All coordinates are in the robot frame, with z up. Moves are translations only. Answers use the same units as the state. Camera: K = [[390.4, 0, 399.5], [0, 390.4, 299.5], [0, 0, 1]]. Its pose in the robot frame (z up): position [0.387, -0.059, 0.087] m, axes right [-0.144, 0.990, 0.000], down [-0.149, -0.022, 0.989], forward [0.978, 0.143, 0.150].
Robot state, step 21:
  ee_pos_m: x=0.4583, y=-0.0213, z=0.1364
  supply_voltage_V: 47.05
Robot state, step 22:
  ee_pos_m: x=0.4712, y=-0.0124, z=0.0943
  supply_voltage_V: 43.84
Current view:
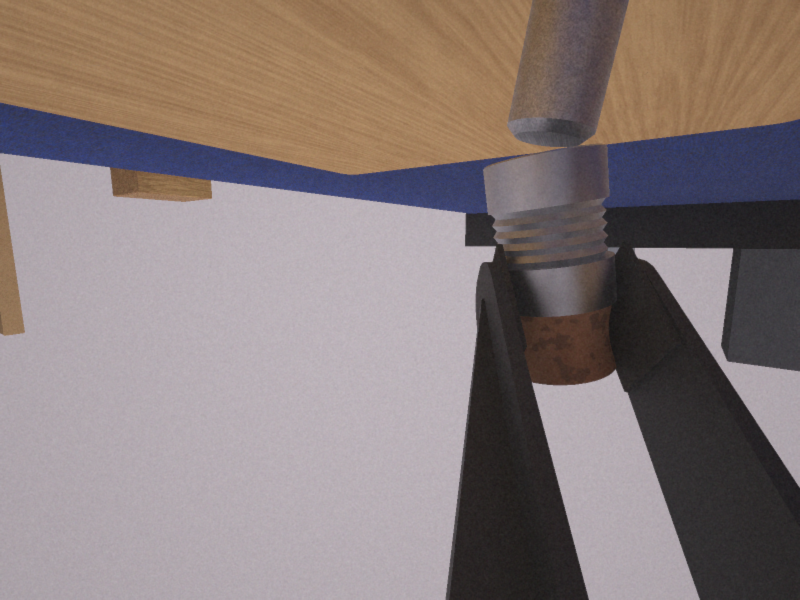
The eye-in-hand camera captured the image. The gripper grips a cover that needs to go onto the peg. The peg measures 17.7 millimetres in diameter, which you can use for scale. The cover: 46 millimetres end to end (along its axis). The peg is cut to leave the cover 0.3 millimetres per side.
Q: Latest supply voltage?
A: 43.84 V

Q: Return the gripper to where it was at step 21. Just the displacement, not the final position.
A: x=-0.0129, y=-0.0089, z=0.0421

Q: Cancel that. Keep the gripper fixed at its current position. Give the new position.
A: x=0.4712, y=-0.0124, z=0.0943

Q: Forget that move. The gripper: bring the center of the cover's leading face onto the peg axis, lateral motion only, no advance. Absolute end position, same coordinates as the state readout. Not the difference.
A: x=0.4717, y=-0.0118, z=0.0943
